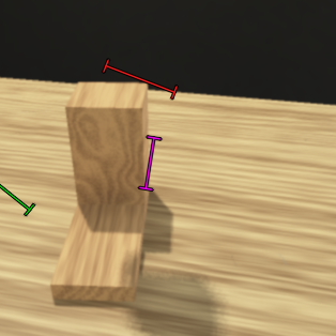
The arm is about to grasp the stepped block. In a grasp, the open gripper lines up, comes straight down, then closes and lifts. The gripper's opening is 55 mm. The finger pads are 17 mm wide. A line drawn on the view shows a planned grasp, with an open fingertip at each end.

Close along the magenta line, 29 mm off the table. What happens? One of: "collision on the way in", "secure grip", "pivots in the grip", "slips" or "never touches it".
secure grip
